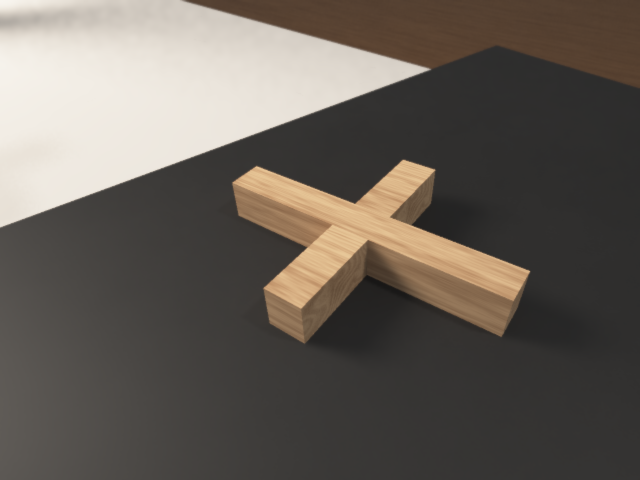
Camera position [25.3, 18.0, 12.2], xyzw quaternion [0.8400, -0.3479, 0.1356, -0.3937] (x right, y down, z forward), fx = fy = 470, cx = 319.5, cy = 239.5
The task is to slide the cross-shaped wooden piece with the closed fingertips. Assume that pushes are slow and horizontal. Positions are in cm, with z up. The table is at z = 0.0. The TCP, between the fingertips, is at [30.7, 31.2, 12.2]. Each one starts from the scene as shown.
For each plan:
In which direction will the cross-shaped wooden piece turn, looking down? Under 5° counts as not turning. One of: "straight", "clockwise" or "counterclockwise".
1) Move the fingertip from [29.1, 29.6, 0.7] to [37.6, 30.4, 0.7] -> clockwise
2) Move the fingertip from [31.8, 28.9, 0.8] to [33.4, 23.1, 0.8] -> counterclockwise
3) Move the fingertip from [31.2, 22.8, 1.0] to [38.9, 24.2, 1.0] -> counterclockwise
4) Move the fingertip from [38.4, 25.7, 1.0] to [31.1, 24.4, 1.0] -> clockwise
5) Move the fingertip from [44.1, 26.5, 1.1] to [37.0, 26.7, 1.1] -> straight
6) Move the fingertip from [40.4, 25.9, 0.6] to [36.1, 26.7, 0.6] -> counterclockwise
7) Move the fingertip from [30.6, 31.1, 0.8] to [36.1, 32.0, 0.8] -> clockwise
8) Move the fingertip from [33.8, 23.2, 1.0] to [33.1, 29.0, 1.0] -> clockwise
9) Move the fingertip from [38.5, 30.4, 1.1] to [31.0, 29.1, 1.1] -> counterclockwise
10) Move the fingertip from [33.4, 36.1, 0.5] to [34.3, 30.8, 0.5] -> straight
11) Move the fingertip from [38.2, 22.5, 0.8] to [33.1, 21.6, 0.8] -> clockwise
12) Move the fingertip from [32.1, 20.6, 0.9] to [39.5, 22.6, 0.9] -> counterclockwise
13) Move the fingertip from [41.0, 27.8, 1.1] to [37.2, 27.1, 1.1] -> straight
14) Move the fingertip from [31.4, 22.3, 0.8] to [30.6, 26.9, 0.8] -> clockwise
